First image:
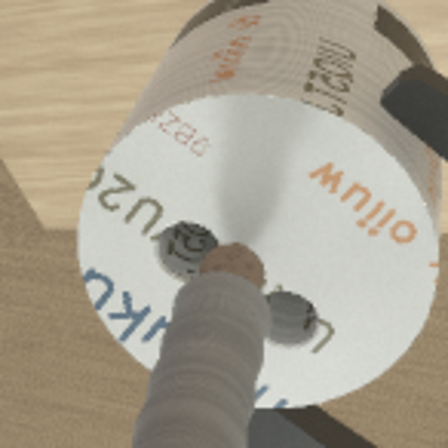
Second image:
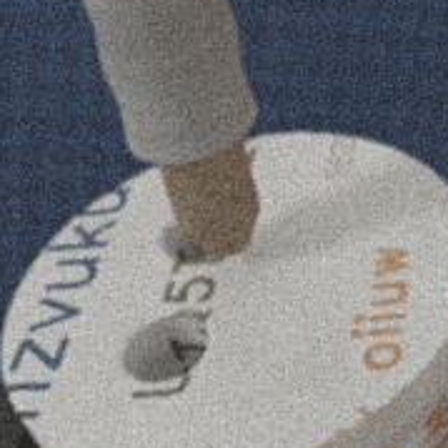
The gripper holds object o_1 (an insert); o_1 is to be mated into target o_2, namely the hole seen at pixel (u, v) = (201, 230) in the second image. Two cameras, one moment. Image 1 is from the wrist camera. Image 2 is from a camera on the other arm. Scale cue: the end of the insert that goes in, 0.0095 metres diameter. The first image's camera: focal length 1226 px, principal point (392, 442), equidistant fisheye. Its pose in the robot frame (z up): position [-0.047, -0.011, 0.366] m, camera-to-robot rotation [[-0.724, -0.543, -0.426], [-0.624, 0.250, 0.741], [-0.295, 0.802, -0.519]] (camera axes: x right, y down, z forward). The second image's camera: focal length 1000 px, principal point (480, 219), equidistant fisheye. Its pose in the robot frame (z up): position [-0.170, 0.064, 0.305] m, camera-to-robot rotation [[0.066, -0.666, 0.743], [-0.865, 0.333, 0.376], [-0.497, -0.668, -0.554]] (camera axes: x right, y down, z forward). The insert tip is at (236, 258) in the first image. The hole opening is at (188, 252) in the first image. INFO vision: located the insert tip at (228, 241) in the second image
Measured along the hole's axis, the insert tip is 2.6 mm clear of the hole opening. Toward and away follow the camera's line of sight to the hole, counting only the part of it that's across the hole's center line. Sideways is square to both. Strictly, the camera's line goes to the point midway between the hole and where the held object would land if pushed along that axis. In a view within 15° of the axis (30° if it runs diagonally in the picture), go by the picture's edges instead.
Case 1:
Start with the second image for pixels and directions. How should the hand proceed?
Move the insert 2 mm left and 7 mm away from the camera. Then push it straight in.
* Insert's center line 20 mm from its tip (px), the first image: (217, 329)
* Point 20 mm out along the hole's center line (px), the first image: (161, 324)
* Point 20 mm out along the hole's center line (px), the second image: (150, 91)
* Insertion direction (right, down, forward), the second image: [0.12, 0.76, 0.63]
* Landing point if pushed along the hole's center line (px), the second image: (234, 258)
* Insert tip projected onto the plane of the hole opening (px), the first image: (238, 249)
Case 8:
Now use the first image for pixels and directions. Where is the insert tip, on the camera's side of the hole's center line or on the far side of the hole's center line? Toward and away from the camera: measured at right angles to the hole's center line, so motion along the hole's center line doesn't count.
Camera's side
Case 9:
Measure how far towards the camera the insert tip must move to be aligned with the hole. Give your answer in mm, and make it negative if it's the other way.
-3
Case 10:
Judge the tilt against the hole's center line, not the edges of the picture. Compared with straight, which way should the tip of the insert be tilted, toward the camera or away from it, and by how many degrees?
Toward the camera, 2°
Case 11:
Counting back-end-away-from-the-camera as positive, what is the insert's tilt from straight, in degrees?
-2 degrees
